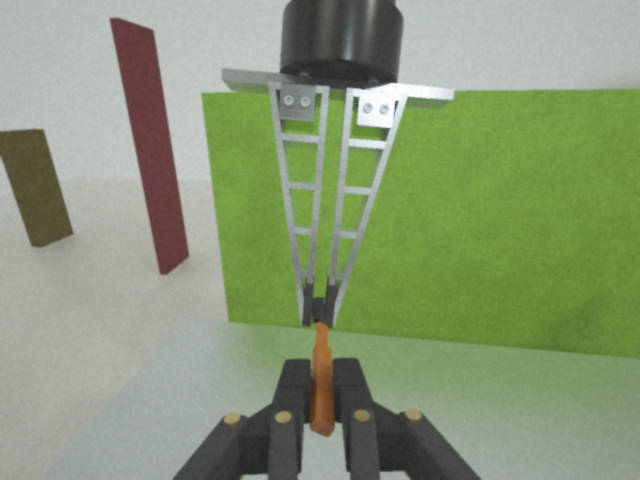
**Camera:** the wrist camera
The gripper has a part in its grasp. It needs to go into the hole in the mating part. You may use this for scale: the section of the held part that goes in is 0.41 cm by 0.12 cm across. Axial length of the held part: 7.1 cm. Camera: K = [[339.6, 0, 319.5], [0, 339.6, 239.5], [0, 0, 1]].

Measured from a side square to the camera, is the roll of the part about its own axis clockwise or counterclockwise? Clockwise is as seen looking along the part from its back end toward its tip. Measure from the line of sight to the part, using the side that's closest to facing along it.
clockwise
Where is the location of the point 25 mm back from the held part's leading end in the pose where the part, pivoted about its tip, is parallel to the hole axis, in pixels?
(322, 346)
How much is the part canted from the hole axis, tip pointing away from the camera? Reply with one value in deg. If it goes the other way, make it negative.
0
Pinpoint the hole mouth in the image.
(318, 320)
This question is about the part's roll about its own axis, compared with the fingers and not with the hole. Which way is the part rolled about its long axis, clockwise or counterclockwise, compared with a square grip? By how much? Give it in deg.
Hard to tell from this view: somewhere between 60° clockwise and 25° clockwise. I'd look again from closer, or from another side.
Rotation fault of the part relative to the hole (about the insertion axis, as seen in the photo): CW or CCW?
CW
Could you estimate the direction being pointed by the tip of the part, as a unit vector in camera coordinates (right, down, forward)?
[0.01, -0.28, 0.96]
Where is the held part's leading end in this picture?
(322, 318)
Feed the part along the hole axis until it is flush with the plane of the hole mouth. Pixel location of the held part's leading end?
(322, 317)
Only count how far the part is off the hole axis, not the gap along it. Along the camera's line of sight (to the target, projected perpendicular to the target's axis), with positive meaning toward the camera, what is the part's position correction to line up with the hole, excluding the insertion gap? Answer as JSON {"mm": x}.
{"mm": -1.9}
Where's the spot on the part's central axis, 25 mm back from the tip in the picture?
(322, 346)
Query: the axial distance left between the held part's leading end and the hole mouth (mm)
1.8
